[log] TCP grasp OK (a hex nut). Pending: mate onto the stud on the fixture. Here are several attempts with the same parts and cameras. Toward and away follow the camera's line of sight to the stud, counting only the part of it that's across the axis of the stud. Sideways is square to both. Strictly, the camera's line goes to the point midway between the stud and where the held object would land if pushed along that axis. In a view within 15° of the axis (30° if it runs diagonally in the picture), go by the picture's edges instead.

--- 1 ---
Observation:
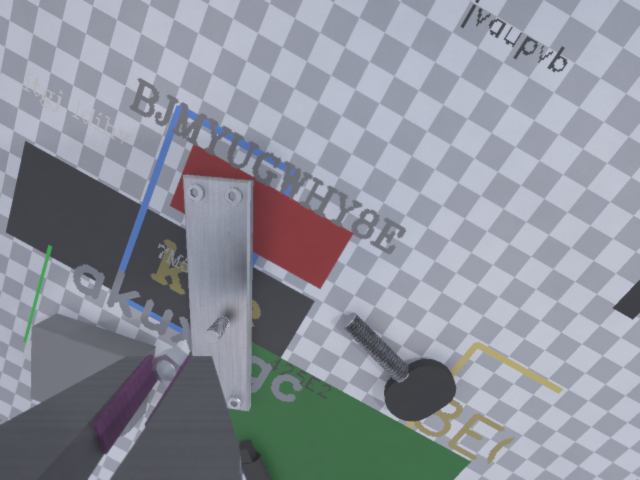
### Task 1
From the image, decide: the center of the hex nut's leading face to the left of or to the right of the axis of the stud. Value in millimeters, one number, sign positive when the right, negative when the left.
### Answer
-3.0
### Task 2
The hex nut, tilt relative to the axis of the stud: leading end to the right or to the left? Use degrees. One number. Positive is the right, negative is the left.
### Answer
8
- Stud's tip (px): (211, 337)

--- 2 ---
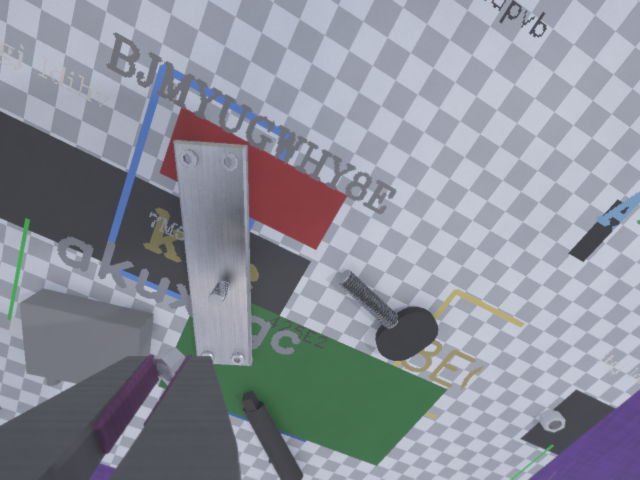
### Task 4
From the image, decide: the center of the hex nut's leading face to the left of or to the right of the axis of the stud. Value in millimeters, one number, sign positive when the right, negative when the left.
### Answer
0.0
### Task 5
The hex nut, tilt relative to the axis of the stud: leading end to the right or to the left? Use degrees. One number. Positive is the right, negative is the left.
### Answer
22
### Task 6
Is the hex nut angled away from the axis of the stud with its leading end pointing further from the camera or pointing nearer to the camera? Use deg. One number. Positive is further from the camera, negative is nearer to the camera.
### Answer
-17
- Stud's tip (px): (215, 300)

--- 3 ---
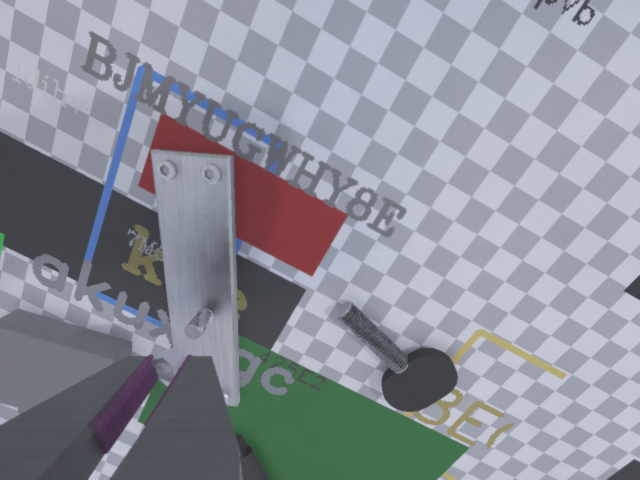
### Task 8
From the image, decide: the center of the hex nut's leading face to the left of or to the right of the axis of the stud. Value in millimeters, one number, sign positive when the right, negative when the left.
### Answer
1.8
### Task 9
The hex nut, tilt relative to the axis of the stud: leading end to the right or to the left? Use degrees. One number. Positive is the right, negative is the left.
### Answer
10
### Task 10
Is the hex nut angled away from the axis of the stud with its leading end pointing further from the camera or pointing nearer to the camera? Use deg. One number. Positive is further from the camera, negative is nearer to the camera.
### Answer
-10
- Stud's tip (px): (192, 332)

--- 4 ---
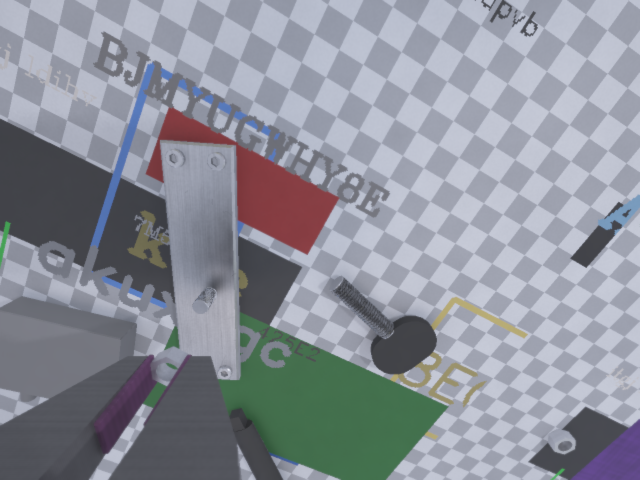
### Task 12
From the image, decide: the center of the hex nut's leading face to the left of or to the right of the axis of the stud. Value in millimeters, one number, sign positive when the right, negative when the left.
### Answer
3.5
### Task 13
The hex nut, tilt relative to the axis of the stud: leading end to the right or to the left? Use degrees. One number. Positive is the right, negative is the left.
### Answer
0
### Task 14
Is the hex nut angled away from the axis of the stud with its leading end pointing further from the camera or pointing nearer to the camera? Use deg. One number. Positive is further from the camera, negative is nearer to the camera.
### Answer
0
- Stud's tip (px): (199, 307)

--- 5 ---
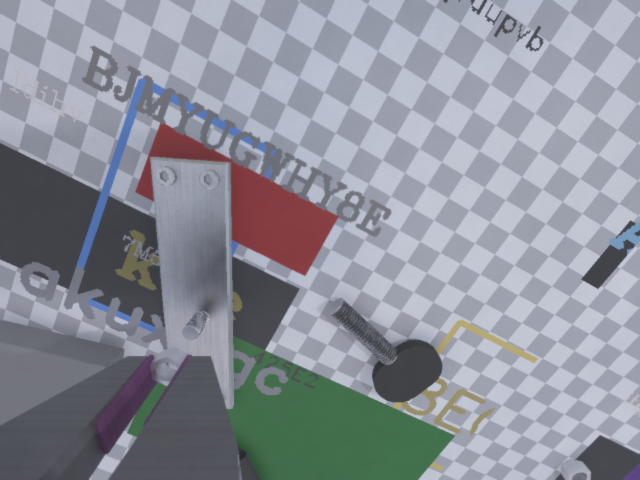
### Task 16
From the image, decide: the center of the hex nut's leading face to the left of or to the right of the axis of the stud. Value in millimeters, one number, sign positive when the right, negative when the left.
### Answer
1.2
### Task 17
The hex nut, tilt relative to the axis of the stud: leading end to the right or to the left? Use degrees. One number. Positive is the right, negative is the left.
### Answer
-1
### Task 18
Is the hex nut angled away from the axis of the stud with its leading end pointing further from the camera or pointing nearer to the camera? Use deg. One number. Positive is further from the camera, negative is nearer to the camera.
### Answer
-2
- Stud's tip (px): (190, 333)

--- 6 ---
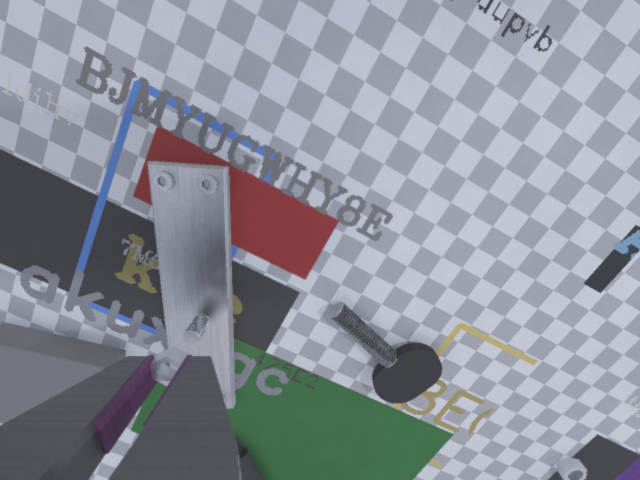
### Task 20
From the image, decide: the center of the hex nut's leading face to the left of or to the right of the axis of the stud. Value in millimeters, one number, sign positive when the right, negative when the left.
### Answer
0.0
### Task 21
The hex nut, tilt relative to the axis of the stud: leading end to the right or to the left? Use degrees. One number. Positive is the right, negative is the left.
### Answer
0
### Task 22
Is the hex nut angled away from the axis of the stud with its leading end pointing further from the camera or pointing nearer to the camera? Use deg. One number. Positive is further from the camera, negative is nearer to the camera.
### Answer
0
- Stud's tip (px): (190, 337)

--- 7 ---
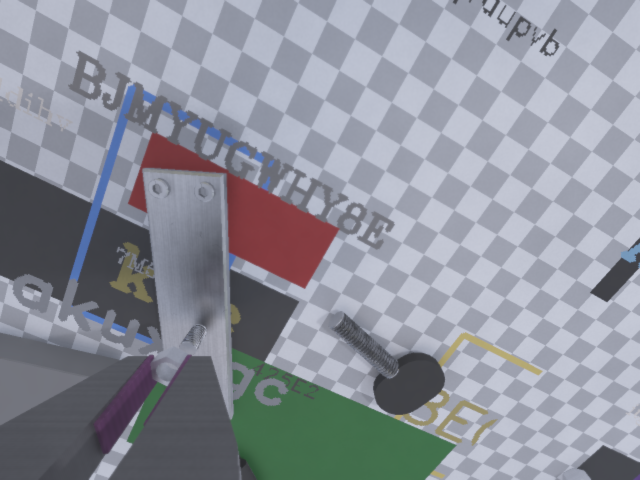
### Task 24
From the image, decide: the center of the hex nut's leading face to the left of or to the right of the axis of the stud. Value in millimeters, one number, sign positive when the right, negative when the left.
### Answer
-1.0
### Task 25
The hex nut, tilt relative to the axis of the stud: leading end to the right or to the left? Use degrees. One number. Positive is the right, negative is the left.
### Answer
1
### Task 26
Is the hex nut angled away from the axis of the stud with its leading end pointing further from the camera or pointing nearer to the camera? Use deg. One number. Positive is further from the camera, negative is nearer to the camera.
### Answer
0
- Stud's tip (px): (187, 349)

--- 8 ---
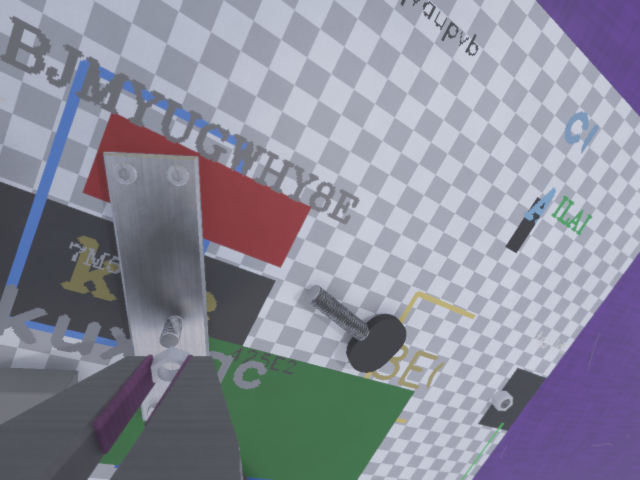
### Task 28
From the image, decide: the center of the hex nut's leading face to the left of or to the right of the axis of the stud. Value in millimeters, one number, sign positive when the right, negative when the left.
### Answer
2.8
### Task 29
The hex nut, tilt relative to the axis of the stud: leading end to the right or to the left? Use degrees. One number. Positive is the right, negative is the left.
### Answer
0
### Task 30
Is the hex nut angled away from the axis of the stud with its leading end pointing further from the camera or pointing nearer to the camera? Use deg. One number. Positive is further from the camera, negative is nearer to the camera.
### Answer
0
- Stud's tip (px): (169, 340)
